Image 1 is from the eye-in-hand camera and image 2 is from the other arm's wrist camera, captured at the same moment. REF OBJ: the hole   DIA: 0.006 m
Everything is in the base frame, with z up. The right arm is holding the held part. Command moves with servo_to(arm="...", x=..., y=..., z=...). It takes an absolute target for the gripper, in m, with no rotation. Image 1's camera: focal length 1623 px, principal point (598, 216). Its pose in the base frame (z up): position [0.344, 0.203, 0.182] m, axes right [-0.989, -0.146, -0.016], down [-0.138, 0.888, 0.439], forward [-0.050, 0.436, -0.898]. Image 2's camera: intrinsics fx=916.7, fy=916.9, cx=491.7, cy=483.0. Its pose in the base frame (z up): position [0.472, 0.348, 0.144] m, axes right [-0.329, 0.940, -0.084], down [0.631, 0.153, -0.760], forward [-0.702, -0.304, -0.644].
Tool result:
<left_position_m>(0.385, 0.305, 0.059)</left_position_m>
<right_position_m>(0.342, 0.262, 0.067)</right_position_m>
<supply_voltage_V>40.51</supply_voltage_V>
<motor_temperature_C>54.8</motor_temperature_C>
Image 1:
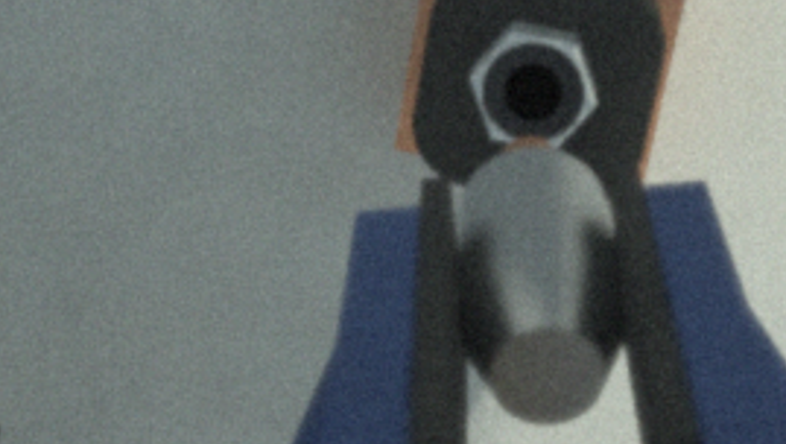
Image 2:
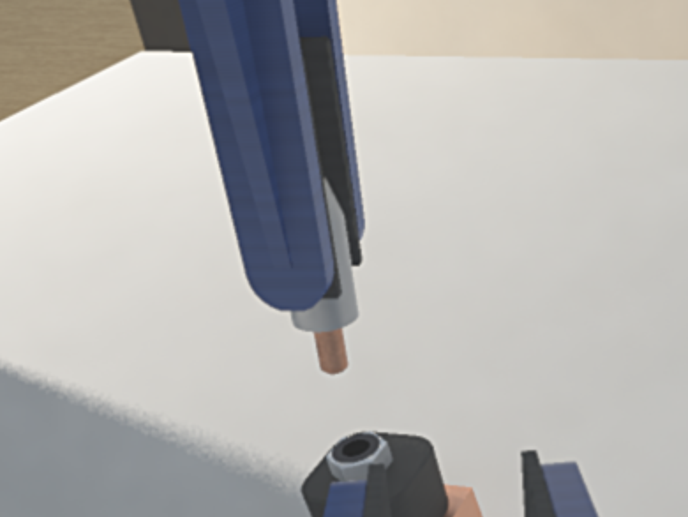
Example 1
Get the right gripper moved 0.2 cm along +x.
servo_to(arm="right", x=0.344, y=0.262, z=0.067)
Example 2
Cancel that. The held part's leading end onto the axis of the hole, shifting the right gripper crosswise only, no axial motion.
servo_to(arm="right", x=0.342, y=0.261, z=0.067)
